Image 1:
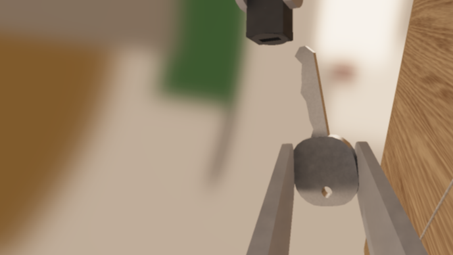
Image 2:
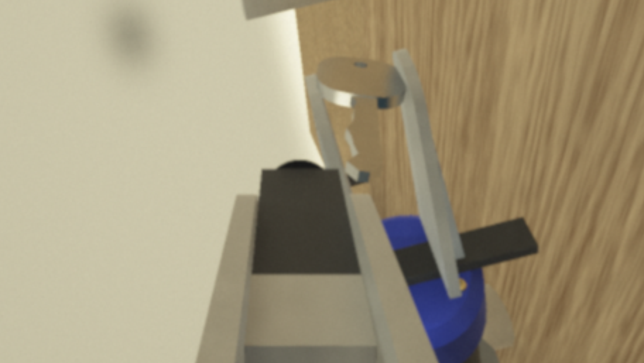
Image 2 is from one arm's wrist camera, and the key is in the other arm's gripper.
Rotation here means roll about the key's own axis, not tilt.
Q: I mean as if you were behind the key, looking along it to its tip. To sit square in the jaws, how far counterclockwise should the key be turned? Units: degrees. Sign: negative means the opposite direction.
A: -21

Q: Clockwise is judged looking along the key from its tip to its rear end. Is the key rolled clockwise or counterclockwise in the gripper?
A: clockwise
